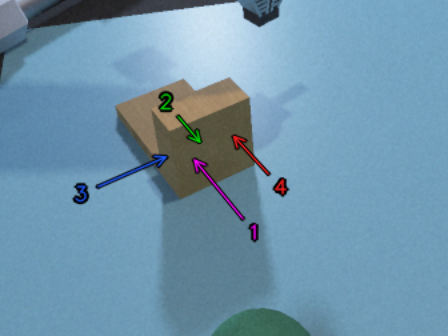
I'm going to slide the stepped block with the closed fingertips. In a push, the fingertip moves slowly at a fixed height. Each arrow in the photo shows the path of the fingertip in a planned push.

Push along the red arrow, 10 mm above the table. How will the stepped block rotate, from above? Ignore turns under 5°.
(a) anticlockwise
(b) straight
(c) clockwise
a
